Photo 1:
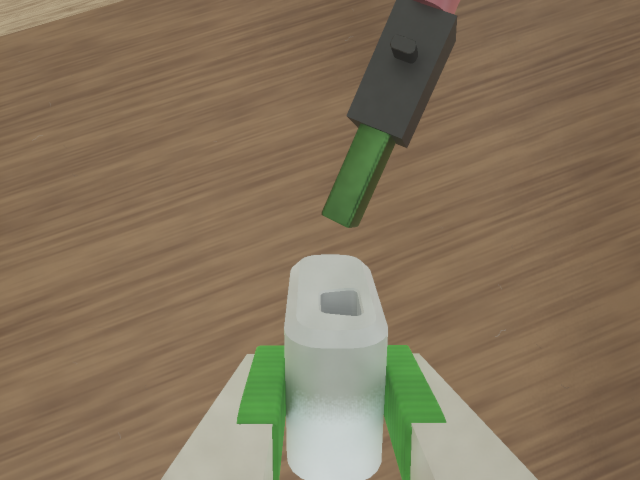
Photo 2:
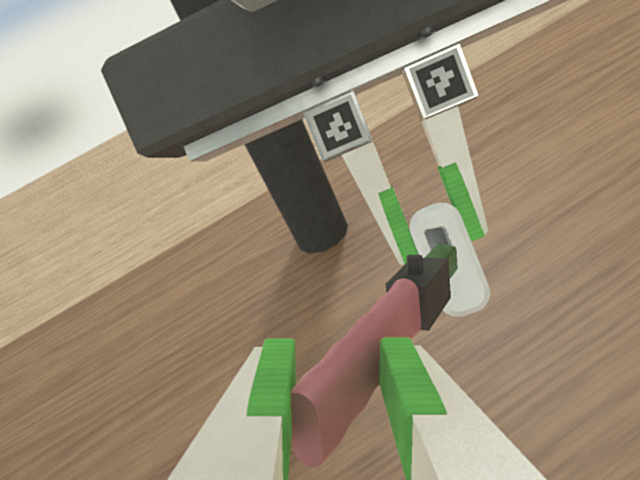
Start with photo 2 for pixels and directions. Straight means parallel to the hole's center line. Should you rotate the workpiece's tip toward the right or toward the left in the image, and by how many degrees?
Toward the left, 19°
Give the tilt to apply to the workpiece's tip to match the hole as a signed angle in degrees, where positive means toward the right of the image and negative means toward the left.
-19°
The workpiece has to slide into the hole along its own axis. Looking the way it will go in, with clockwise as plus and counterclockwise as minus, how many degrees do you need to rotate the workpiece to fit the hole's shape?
-19°
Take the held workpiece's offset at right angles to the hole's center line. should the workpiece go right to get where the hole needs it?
no
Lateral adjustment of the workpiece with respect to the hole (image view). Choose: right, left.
Left
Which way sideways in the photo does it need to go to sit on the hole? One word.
left
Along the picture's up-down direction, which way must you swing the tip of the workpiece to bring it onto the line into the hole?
Downward
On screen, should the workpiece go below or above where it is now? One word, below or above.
above
